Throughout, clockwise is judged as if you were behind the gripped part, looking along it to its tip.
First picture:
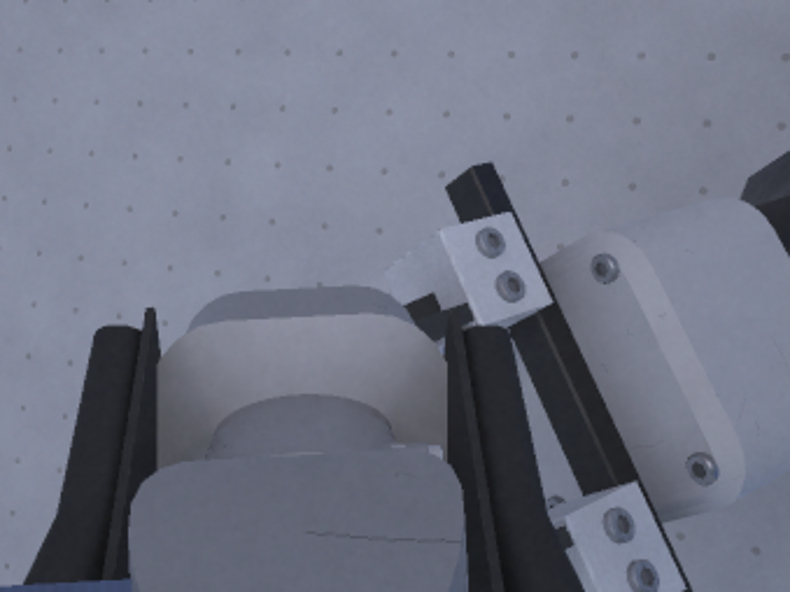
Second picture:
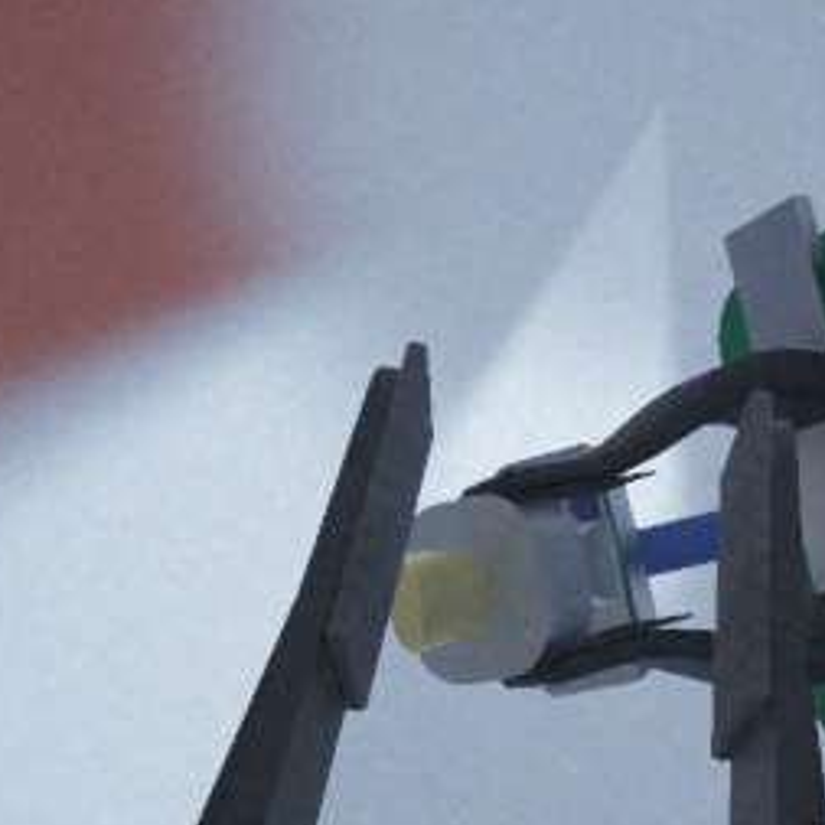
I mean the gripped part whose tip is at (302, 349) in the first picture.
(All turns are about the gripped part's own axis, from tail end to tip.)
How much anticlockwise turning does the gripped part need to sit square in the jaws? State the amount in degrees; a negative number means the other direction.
-3
